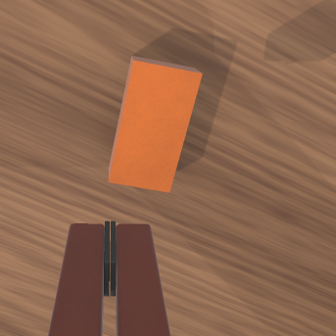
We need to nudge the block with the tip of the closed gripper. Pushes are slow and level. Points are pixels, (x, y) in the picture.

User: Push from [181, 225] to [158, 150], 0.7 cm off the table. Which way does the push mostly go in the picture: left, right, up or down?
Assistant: up

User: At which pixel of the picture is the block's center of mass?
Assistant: [151, 125]

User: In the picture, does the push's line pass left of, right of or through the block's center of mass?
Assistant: Through it

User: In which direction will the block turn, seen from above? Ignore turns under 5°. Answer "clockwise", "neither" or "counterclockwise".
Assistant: neither
